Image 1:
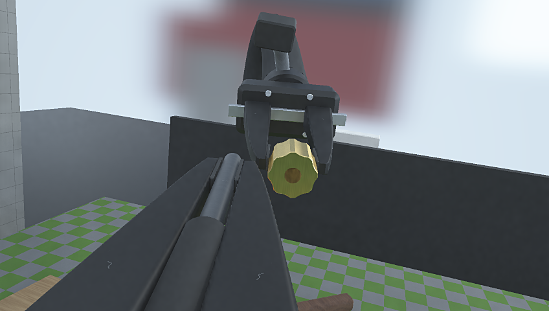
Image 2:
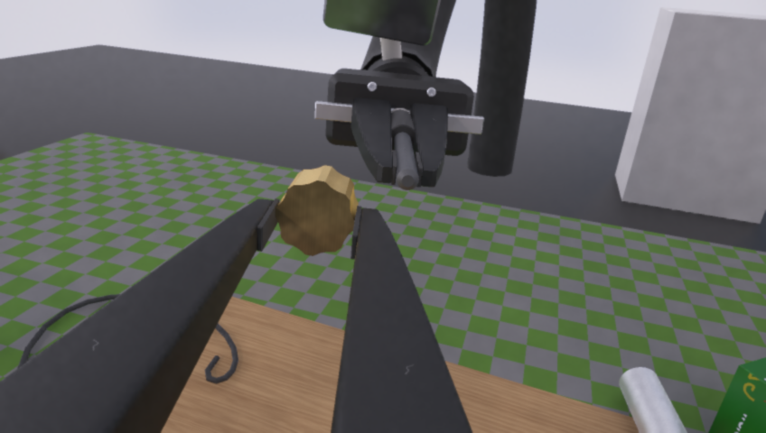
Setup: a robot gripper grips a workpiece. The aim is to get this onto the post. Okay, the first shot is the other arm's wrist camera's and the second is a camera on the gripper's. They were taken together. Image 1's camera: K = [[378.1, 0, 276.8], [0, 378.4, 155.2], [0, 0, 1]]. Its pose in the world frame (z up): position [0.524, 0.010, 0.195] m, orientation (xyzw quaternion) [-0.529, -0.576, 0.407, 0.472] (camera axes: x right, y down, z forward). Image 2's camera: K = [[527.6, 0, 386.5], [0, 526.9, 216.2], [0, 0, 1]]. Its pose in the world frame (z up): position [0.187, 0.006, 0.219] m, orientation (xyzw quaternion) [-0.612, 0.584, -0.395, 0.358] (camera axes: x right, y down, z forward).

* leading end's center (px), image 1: [292, 175]
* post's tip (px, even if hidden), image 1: [233, 159]
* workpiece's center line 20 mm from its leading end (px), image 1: [291, 160]
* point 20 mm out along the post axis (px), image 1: [237, 146]
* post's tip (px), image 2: [407, 181]
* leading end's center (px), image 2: [322, 200]
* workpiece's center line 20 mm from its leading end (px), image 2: [315, 218]
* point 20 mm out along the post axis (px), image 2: [410, 199]
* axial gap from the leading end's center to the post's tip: 6 mm
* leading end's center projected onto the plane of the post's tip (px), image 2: [324, 194]
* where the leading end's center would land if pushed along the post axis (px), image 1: [293, 180]
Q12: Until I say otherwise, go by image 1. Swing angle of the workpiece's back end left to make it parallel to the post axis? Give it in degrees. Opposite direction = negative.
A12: 0
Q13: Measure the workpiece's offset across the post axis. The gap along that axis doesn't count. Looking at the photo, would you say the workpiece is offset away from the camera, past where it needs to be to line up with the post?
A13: Yes
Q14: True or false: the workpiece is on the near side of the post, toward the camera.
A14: False
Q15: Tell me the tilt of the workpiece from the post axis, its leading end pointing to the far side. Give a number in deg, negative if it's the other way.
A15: 2
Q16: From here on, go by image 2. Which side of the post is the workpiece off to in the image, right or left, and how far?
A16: Left, 28 mm
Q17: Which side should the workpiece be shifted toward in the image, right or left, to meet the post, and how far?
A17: Right, 28 mm
